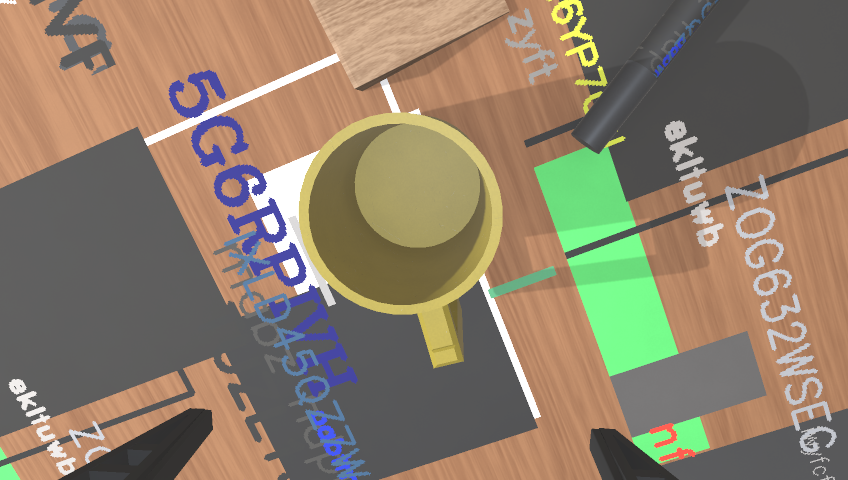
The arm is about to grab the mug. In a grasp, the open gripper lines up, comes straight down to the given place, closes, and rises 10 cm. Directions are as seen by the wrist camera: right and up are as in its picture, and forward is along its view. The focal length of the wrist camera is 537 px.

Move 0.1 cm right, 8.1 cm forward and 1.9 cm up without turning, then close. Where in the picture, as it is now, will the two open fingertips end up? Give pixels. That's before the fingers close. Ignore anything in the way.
(300, 296) and (522, 304)

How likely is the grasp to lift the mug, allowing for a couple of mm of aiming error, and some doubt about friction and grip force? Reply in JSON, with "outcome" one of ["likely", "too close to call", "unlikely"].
{"outcome": "unlikely"}
